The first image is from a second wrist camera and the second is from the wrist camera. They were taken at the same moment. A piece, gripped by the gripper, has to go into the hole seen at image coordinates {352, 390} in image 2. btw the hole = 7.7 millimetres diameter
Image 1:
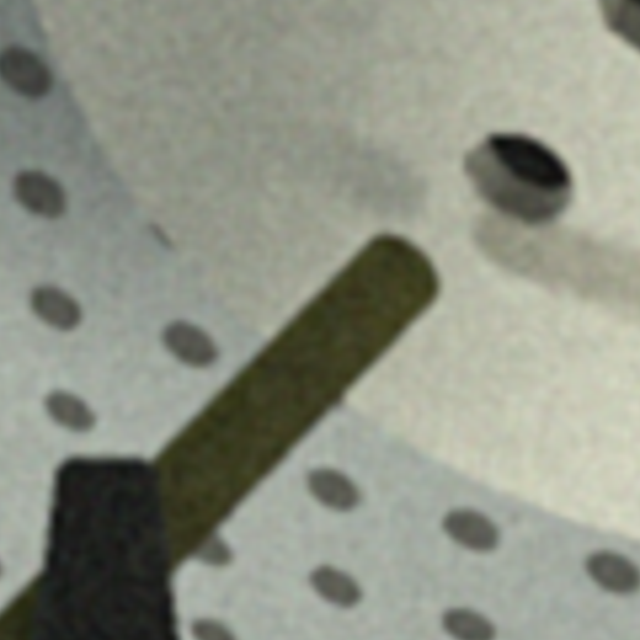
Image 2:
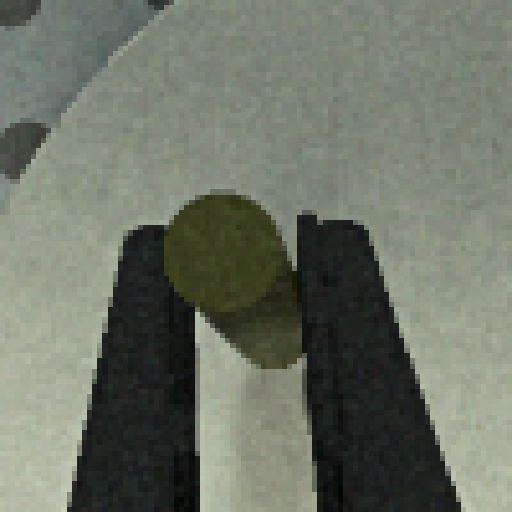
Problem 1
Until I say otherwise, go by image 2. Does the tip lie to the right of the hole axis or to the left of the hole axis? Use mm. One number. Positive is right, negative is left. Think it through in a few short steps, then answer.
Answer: Tip at (272, 326), hole at (352, 390)
Gap along the axis ≈ 6.5 mm
Pushed straight in, it lands at (276, 316)
Its miss has a component of 75.6 px left
Scale that way ≈ 12.86 px/mm
Offset = 75.6 / 12.86 = 5.9 mm
So: -5.9

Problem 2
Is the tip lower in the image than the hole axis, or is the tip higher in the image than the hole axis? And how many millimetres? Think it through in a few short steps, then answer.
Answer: Tip at (272, 326), hole at (352, 390)
Gap along the axis ≈ 6.5 mm
Pushed straight in, it lands at (276, 316)
Its miss has a component of 73.5 px toward the top of the picture
Scale that way ≈ 12.86 px/mm
Offset = 73.5 / 12.86 = 5.7 mm
So: higher, 5.7 mm

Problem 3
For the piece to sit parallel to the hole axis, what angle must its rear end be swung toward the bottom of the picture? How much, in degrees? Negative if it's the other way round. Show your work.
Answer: Tip at (272, 326)
50 mm back along its center line: (231, 265)
If it were straight, that would be at (234, 440)
The difference has a component of 173.2 px toward the top of the picture
At about 18.04 px/mm, that's 173.2 / 18.04 = 9.6 mm
Its rear end leans asin(9.6 / 50) = 11° that way, so its tip points toward the bottom of the picture
So: 11

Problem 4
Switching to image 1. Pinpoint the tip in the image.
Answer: (402, 270)

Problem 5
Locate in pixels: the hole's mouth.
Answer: (519, 179)

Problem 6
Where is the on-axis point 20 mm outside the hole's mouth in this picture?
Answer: (415, 364)

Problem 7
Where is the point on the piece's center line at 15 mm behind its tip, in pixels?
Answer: (280, 394)

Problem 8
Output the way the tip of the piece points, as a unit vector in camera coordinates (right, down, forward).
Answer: [0.61, -0.61, 0.51]

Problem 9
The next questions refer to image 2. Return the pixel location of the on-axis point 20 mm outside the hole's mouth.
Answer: (348, 434)

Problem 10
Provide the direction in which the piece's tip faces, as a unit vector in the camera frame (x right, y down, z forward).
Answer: [0.07, 0.20, 0.98]

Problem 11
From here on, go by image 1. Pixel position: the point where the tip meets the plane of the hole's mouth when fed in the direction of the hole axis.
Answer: (435, 214)

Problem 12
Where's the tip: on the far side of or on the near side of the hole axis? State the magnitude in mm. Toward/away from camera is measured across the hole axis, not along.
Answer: far side, 7.2 mm

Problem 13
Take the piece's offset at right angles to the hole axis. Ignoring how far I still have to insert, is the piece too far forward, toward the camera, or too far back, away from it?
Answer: It's too far back.
